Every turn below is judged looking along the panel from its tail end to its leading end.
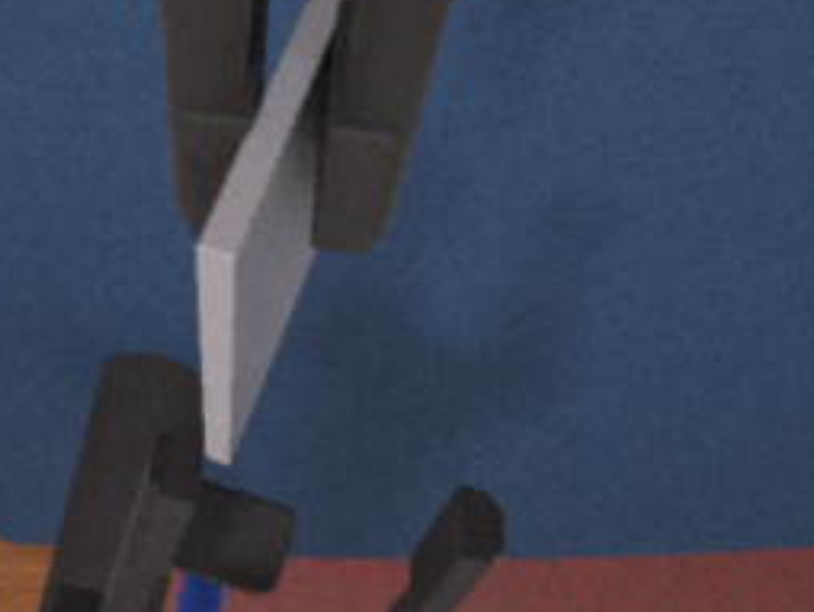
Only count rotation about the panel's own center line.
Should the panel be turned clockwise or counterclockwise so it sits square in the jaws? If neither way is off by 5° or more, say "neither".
Counterclockwise
